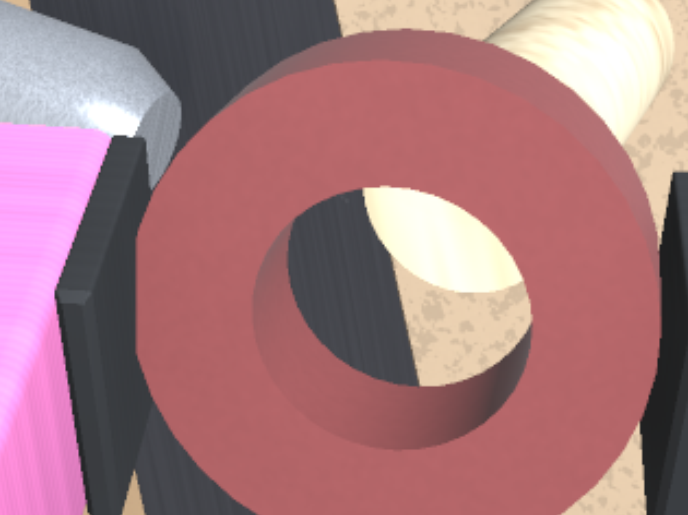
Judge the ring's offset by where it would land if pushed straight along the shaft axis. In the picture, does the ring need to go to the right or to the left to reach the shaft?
It needs to go to the left.
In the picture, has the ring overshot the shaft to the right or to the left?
It has overshot to the right.
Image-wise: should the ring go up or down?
Down
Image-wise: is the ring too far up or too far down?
Too far up
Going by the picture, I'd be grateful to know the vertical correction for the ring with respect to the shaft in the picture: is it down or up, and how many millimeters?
Down, 1.4 mm
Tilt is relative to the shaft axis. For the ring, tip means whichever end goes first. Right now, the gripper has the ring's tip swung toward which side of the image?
Left
